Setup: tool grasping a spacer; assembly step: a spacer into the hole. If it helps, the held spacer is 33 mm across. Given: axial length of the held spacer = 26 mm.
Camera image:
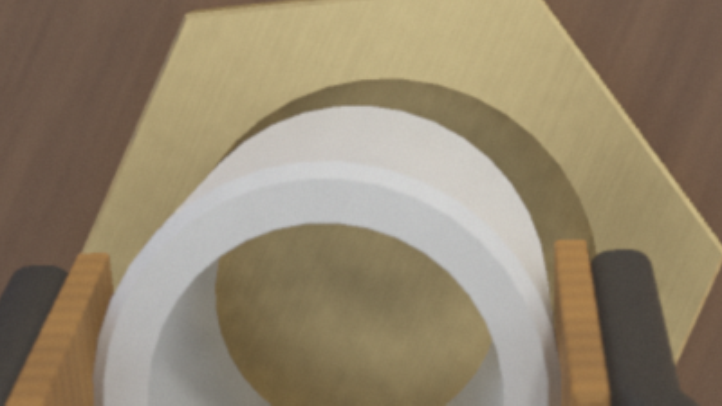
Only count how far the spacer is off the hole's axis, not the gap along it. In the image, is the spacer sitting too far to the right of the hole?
No
